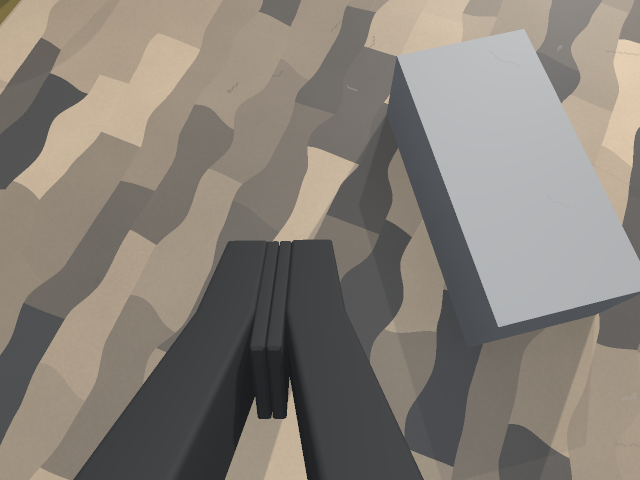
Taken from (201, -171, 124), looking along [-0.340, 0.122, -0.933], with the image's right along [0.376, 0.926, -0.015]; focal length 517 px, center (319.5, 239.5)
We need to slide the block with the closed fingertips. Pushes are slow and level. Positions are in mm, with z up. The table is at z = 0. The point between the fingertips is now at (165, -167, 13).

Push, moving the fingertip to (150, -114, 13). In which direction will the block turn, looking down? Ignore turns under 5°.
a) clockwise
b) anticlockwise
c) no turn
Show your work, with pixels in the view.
The push goes from (281, 272) to (461, 142).
In the view, it goes mostly right.
The center of mass is at (496, 185).
The push's line passes above the center of mass.
Pushing right, above the center of mass, turns it clockwise.
Answer: a

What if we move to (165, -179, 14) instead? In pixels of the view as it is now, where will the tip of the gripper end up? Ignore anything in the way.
(232, 290)

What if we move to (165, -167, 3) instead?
(285, 284)
